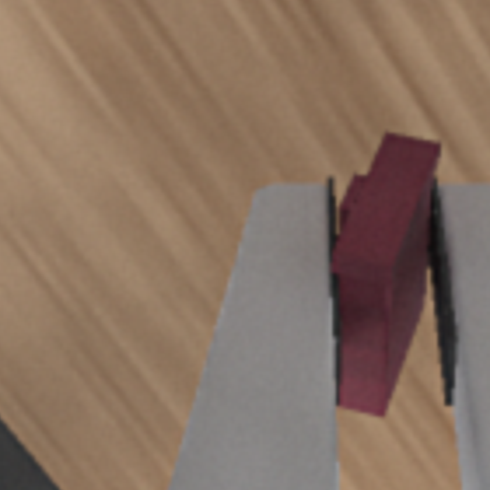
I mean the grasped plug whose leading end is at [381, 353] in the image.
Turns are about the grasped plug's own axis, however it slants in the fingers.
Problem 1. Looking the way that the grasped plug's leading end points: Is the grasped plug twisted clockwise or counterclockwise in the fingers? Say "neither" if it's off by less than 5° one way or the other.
Clockwise
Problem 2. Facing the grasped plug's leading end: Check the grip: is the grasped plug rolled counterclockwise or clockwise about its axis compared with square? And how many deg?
Counterclockwise, 18°
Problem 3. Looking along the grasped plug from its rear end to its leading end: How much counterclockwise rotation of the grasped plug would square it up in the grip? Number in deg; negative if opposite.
18
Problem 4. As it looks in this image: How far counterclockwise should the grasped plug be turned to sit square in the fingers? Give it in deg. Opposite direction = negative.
18
